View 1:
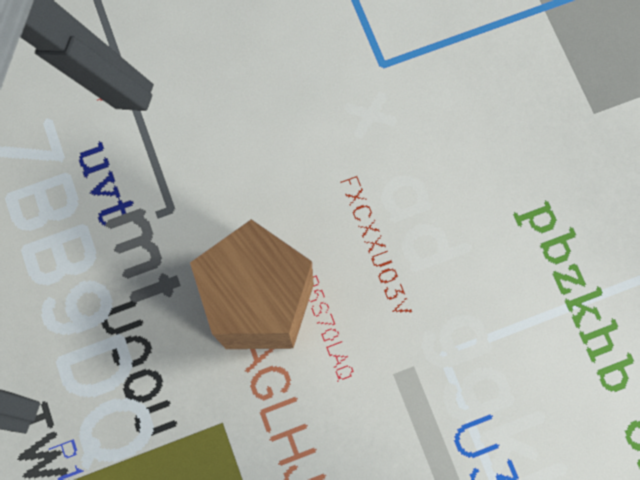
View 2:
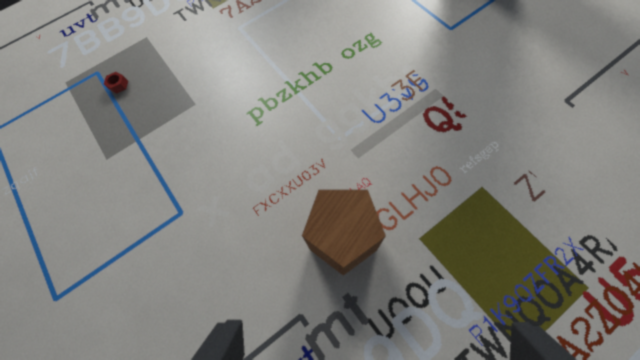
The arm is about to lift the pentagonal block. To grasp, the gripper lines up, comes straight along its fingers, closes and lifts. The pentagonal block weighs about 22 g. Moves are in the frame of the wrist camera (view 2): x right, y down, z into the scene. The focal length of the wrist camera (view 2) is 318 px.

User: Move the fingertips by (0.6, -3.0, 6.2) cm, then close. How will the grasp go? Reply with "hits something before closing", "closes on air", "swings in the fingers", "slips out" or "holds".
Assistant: holds

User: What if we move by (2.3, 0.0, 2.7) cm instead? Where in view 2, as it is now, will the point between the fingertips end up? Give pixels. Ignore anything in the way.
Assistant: (417, 306)

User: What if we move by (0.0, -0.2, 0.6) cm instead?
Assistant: (370, 323)

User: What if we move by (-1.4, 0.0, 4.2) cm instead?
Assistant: (328, 293)

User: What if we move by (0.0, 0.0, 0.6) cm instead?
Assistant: (370, 331)

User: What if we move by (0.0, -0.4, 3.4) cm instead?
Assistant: (360, 291)
